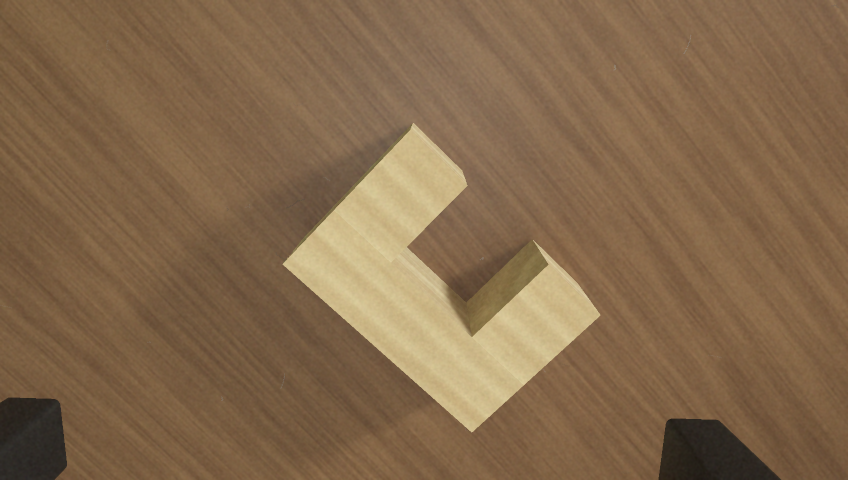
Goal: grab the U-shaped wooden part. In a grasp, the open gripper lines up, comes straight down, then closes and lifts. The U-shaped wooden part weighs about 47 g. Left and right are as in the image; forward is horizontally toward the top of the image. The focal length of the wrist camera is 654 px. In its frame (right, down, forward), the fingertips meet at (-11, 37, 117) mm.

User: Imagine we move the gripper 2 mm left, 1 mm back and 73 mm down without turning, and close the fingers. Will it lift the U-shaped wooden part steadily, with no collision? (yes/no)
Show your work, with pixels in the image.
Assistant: Open fingertips: (193, 304) and (565, 316)
Their height above the table: 21 mm
Way in: a finger hits the U-shaped wooden part at (575, 302).
Answer: no

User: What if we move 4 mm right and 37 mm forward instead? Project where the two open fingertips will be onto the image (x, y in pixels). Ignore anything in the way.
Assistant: (56, 235) and (703, 256)

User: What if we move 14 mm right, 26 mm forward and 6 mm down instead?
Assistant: (143, 287) and (743, 306)

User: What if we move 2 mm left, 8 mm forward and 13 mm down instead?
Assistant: (86, 362) and (634, 379)

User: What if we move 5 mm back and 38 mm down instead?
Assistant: (152, 370) and (605, 384)
